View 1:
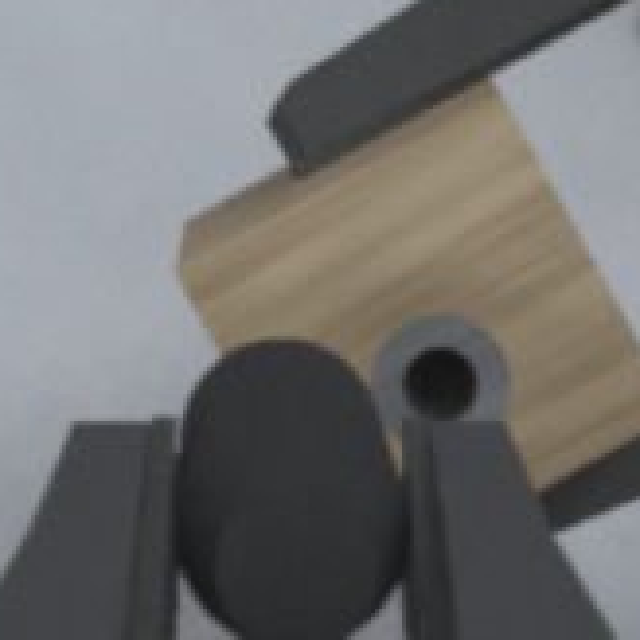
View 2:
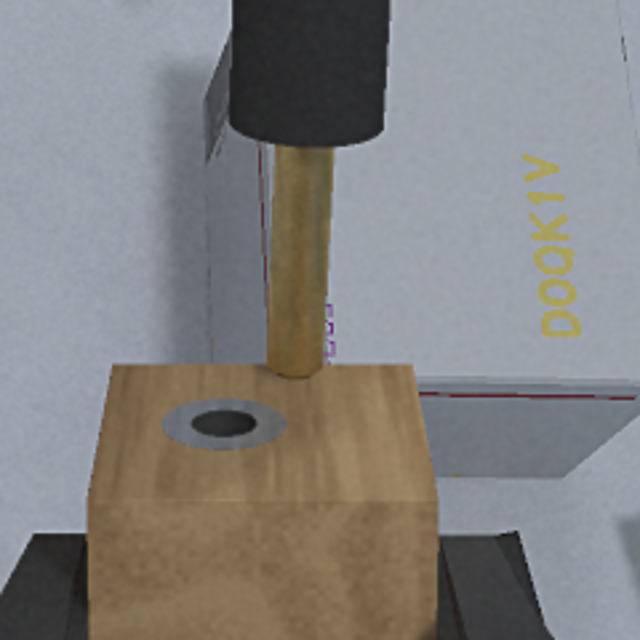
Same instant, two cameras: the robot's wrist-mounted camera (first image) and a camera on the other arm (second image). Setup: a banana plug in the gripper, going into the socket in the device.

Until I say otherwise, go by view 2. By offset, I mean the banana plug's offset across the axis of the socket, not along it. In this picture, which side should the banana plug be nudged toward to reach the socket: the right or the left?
It should be nudged toward the left.

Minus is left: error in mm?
4.7 mm

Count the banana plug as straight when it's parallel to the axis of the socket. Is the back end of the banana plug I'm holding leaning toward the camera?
Yes.

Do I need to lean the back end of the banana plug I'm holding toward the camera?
No.

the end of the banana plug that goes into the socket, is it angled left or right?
left

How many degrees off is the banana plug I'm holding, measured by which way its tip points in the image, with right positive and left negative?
-2.2°

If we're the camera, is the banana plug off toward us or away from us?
away from us

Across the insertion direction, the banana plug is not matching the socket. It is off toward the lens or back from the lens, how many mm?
Back from the lens, 8.3 mm.

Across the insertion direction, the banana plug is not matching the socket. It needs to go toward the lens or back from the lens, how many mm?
Toward the lens, 8.3 mm.
